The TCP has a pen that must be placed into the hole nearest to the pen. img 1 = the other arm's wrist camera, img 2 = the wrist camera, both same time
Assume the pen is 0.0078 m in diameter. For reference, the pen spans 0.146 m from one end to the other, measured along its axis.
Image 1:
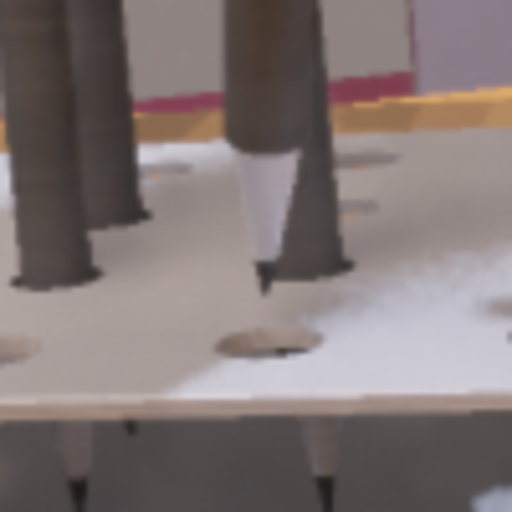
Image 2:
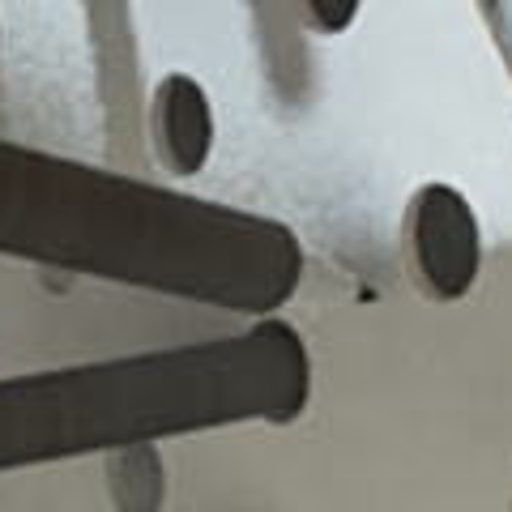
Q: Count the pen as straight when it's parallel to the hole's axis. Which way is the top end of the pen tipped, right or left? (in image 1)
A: It's tipped right.
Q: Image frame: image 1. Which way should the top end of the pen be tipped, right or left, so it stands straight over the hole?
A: It should be tipped left.
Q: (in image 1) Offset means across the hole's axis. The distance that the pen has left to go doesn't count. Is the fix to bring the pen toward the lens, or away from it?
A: Toward the lens, 7.3 mm.
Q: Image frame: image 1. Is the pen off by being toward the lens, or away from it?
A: Away from the lens, 7.3 mm.
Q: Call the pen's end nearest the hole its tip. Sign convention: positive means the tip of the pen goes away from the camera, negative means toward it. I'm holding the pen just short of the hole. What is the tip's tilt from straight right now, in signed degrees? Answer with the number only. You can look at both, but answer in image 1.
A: 21
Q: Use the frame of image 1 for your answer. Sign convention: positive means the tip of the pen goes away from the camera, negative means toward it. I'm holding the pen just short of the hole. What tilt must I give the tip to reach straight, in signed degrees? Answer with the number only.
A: -21
